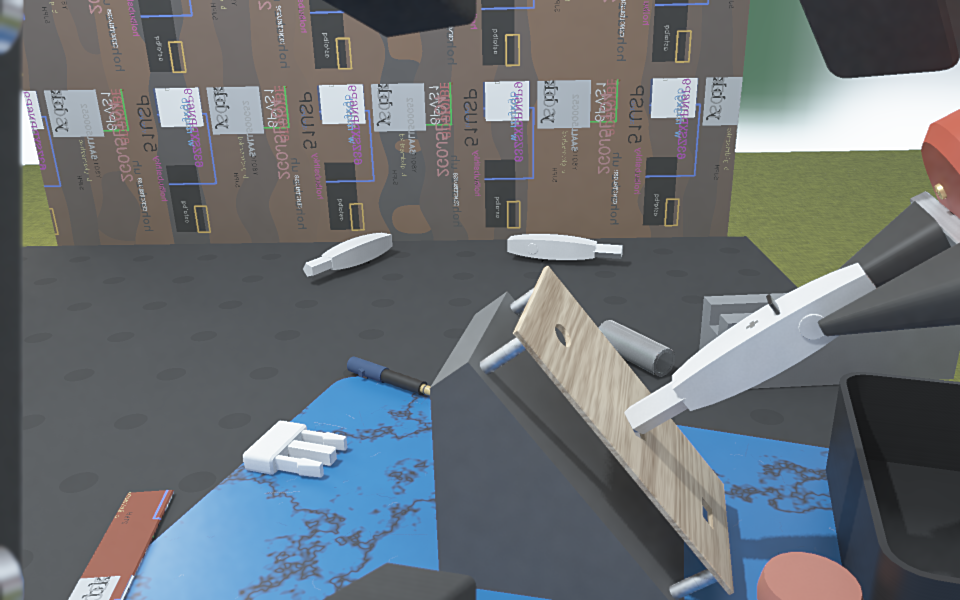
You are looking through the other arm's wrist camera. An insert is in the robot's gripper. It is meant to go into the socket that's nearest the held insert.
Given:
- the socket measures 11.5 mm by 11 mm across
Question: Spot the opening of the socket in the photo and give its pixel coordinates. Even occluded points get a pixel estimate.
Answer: x=636, y=425

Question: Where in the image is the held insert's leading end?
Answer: x=633, y=421

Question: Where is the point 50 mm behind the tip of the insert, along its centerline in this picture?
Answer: x=758, y=347

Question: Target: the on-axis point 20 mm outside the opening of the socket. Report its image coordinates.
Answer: x=684, y=398

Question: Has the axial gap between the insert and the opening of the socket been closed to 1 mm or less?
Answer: Yes

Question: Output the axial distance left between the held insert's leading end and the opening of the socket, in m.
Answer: 0.000 m

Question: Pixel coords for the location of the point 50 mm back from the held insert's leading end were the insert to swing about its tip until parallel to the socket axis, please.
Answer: x=758, y=348

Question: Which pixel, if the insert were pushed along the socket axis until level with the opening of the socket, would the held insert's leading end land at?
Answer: x=632, y=421

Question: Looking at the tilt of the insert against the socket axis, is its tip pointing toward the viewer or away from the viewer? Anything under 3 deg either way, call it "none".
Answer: none

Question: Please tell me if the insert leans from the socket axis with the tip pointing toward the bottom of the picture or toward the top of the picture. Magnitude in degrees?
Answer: 0 deg

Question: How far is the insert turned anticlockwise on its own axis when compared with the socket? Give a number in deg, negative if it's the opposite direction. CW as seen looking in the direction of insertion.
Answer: 0

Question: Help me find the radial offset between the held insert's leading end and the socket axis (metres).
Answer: 0.002 m
